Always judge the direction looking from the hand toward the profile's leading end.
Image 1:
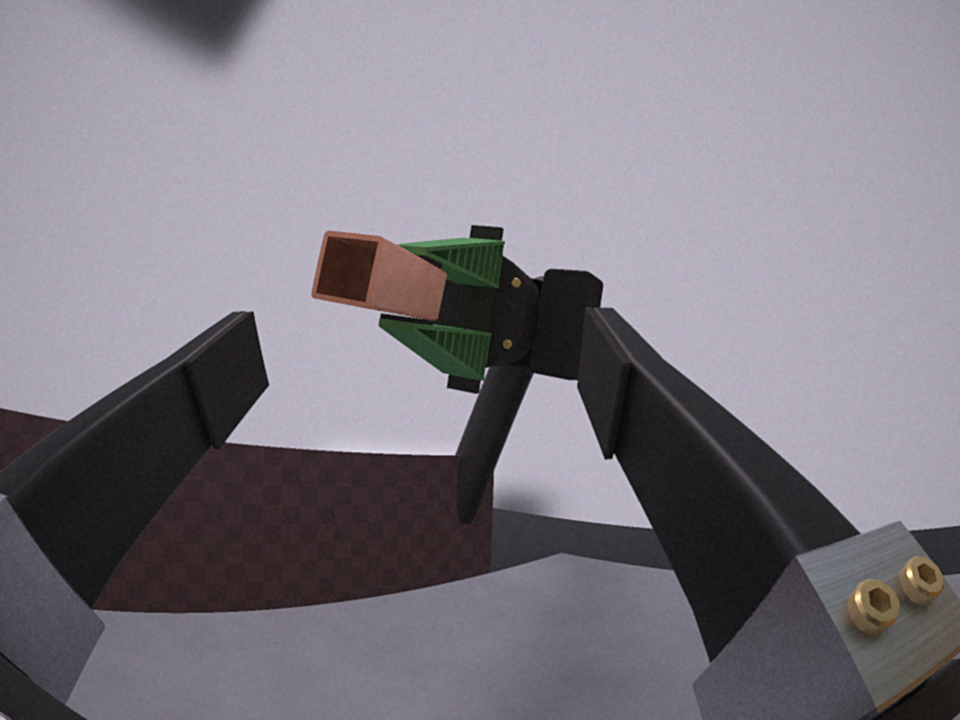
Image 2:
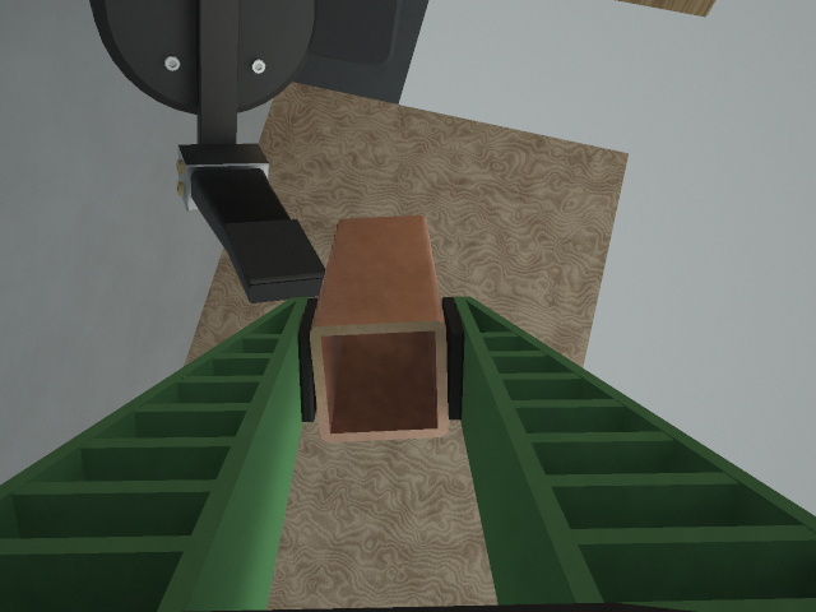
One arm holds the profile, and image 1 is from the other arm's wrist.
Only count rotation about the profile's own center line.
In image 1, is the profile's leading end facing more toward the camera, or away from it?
Toward
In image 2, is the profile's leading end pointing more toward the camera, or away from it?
Away
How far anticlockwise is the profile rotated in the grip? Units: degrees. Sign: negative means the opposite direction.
3
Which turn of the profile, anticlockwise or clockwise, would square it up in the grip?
Clockwise
